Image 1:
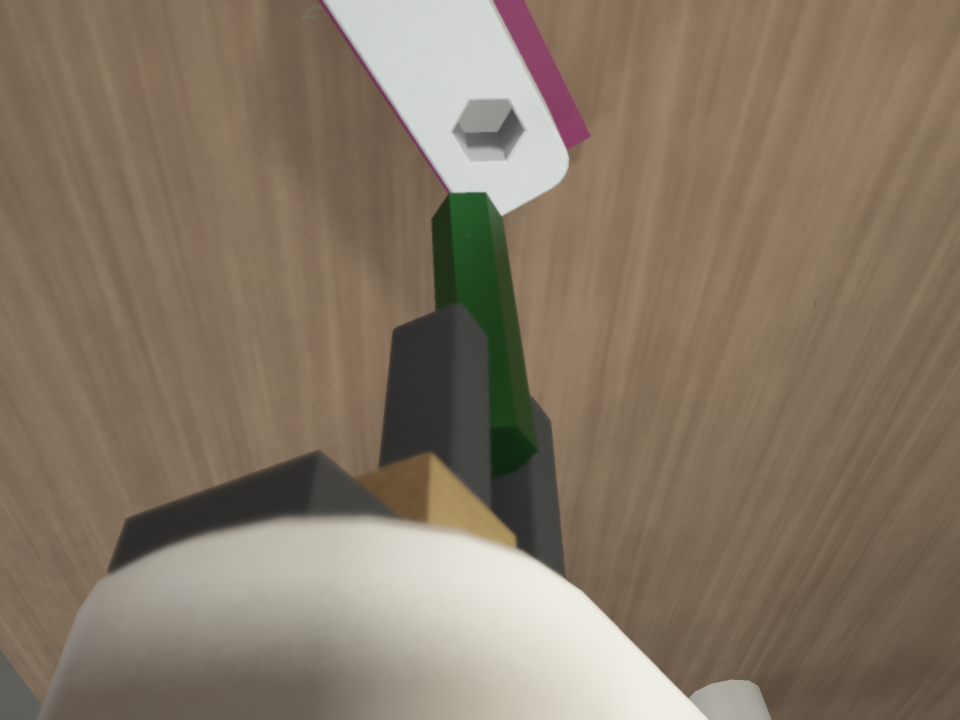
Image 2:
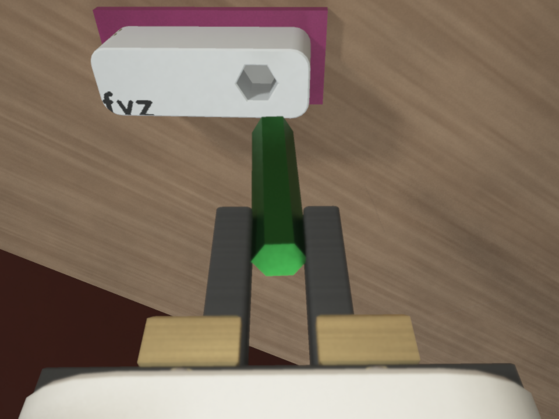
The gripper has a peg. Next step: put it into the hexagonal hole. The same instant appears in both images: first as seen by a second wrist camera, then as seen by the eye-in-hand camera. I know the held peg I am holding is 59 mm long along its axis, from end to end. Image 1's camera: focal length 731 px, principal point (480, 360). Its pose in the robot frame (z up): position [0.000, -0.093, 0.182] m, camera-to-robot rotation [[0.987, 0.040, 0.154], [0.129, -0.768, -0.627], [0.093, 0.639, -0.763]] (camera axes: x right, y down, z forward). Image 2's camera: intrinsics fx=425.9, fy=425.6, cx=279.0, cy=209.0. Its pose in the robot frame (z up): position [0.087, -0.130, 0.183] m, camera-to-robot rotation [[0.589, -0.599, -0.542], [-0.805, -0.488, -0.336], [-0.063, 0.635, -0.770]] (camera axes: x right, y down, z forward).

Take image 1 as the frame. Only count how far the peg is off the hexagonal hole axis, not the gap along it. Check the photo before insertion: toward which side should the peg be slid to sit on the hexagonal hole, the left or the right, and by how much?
The right, 8.1 mm
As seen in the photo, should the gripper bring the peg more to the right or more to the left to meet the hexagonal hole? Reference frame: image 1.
It should bring it more to the right.
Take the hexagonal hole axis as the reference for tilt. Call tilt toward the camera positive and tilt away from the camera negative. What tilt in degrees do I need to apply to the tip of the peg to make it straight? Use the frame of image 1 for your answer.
-7°
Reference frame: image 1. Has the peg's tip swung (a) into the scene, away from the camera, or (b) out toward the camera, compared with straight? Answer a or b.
b
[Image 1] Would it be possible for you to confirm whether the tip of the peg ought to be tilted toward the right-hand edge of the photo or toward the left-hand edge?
It ought to be tilted toward the left-hand edge.
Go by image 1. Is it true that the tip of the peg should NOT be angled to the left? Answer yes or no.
no
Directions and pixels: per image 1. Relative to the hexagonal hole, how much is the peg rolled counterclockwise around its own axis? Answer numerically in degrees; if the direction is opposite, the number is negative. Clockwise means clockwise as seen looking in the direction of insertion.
-1
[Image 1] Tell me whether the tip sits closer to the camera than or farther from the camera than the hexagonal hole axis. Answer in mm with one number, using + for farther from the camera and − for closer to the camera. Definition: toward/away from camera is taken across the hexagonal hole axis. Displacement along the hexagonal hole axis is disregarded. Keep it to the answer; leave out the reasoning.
10.0
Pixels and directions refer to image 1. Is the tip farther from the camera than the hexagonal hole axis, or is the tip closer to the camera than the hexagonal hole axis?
Farther
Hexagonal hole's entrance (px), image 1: (488, 132)
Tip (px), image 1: (467, 218)
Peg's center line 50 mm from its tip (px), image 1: (485, 406)
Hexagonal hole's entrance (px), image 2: (257, 83)
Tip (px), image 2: (272, 131)
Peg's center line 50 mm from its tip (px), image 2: (278, 234)
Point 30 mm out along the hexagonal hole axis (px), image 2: (247, 122)
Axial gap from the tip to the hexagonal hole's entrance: 16.5 mm
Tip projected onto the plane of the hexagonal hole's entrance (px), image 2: (275, 110)
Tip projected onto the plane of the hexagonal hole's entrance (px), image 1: (461, 182)
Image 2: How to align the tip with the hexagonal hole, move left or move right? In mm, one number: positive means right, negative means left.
-9.0
